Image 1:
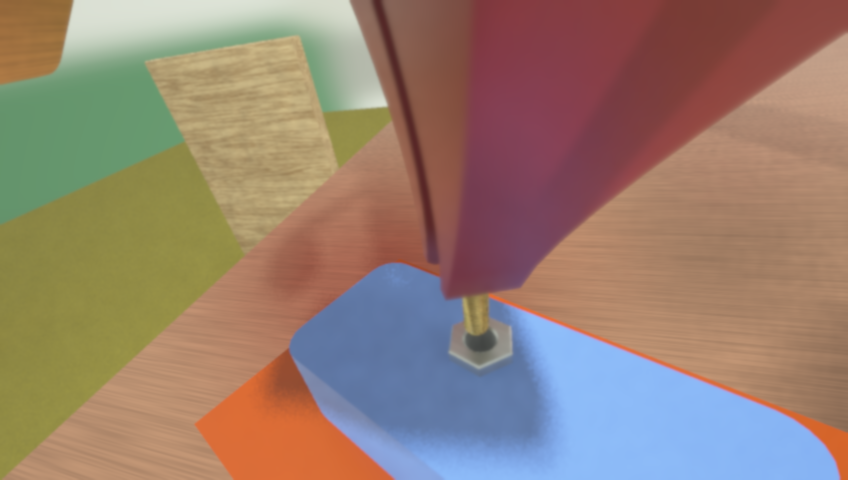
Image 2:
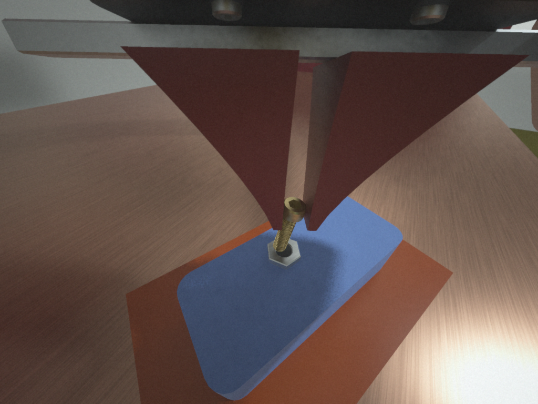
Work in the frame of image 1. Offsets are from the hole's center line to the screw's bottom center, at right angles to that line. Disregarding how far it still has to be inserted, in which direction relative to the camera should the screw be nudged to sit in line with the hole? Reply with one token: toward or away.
toward
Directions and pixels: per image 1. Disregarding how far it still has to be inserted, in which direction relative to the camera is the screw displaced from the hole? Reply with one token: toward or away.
away
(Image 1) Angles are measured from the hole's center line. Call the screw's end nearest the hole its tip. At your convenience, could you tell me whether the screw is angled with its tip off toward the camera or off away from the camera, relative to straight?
Away
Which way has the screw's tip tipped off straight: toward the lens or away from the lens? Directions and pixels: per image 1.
Away from the lens, by 10°.
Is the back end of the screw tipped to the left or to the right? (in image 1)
right
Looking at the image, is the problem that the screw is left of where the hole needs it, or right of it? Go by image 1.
It's left of it.
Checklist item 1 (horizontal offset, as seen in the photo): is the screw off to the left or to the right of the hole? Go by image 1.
Left
